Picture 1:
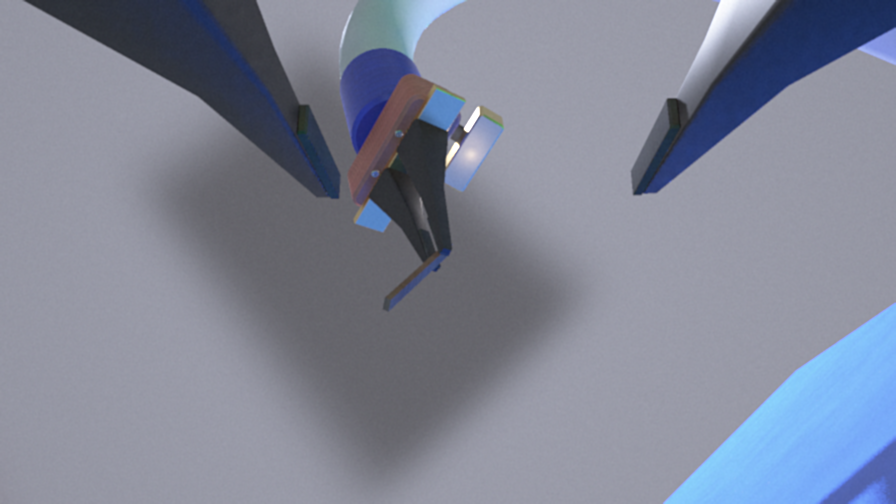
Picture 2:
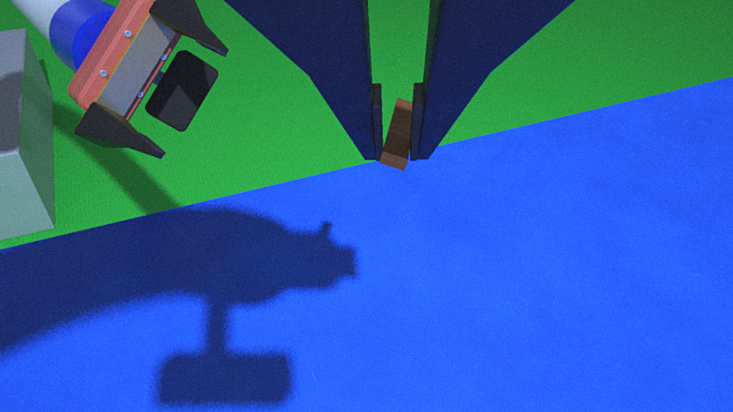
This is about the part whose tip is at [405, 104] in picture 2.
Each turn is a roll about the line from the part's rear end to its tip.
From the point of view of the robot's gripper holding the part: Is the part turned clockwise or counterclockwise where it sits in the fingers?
Clockwise
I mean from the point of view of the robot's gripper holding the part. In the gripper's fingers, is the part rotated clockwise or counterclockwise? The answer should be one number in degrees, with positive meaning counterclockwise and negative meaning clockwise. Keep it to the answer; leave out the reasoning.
-18
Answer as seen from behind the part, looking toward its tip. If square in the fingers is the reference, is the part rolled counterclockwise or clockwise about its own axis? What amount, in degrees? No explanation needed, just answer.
Clockwise, 18 deg
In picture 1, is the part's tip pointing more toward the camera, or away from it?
Toward
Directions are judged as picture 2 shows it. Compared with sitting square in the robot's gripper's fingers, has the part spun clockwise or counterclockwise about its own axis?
Clockwise
